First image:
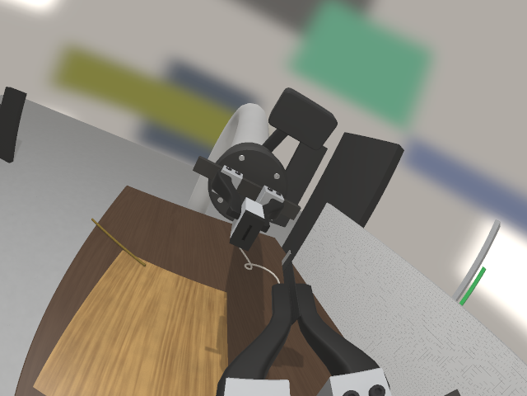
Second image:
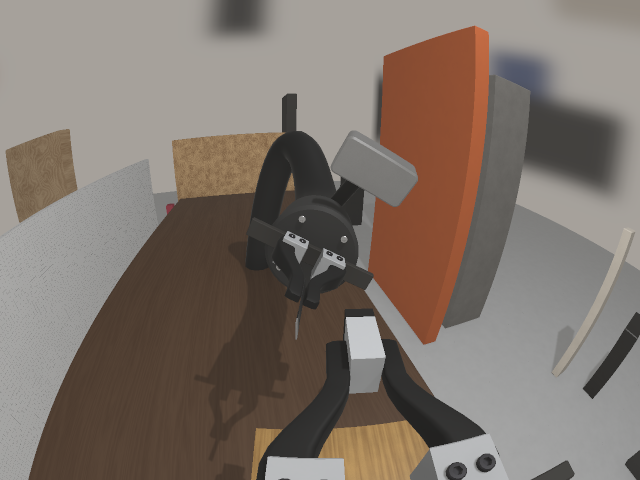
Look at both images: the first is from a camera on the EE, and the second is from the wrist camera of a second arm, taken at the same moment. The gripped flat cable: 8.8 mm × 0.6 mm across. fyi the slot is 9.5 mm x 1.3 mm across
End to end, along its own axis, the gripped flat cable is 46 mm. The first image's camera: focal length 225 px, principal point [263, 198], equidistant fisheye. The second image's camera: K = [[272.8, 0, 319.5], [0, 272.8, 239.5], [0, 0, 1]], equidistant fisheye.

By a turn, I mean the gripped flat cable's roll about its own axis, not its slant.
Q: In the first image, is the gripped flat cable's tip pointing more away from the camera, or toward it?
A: Away

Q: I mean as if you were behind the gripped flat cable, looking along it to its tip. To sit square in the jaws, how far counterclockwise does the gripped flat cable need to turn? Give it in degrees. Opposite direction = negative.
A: 24

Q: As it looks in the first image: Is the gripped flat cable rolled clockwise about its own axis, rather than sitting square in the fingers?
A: Yes
